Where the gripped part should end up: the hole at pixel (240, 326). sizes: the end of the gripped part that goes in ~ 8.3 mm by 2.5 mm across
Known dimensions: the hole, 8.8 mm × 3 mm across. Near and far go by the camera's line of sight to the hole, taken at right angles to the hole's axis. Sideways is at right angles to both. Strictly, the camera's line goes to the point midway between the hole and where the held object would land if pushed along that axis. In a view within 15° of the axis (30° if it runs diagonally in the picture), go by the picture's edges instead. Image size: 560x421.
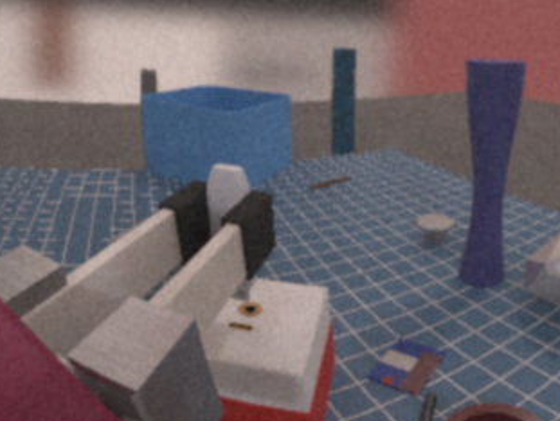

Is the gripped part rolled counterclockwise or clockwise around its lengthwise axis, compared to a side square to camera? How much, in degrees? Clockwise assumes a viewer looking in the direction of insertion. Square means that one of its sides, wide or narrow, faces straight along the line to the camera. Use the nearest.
Can't tell exactly from this view: somewhere between 31 degrees clockwise and 1 degree clockwise. I'd look again from closer, or from another side.
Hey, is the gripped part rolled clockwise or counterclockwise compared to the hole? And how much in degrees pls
Unclear from this view: somewhere between 18 degrees clockwise and 12 degrees counterclockwise. A closer look or another angle would help.
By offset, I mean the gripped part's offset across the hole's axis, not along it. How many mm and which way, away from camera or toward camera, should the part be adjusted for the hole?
3.8 mm toward the camera.
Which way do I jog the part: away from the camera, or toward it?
toward
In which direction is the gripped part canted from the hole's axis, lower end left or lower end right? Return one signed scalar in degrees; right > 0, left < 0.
-1
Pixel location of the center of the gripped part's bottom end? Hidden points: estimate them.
x=239, y=298
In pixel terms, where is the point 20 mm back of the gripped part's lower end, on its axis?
x=233, y=249
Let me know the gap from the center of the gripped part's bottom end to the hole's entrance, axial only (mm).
10.1 mm
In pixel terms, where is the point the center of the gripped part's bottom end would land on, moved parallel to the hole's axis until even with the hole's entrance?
x=243, y=320
